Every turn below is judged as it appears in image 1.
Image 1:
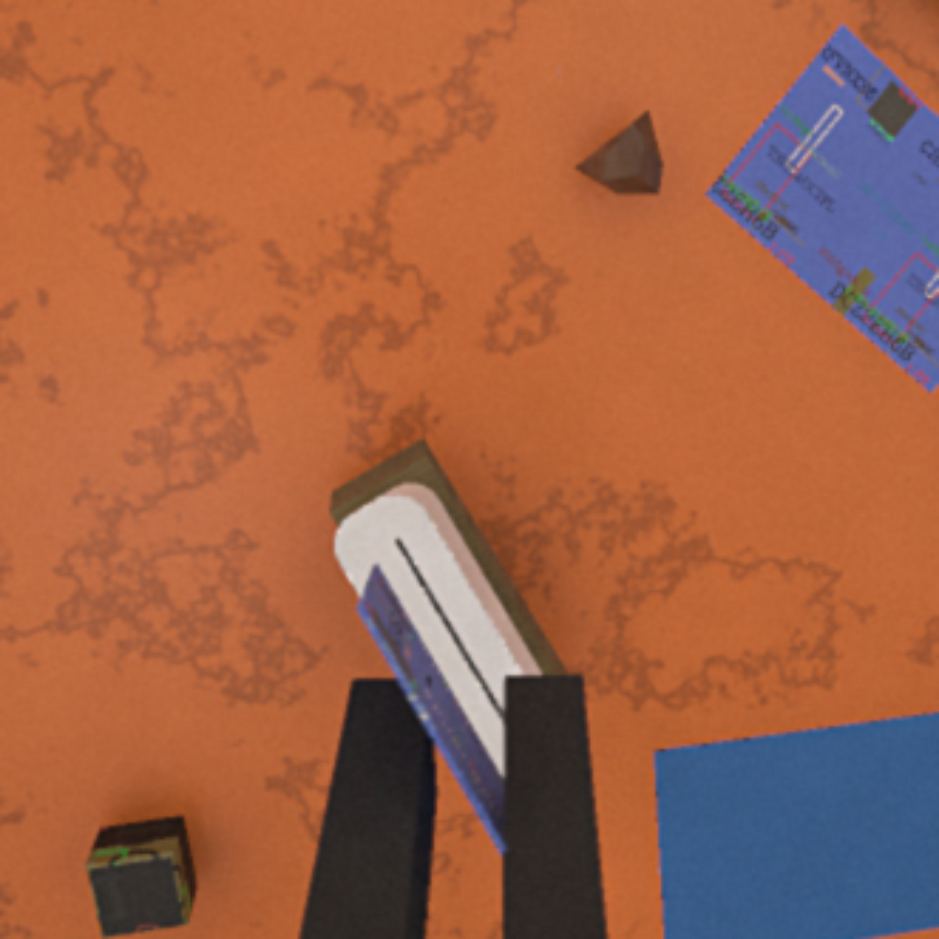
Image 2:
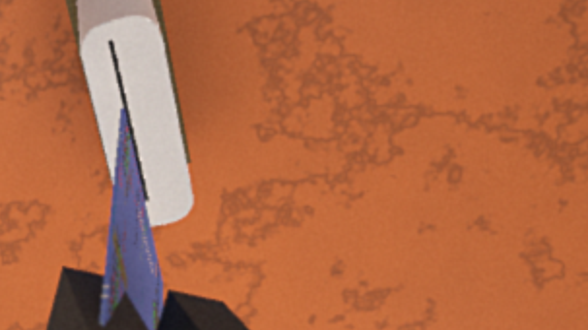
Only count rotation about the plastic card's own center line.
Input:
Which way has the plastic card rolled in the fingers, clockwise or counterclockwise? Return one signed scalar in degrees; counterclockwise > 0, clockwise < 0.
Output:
29

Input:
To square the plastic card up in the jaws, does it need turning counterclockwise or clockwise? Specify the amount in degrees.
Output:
29° clockwise
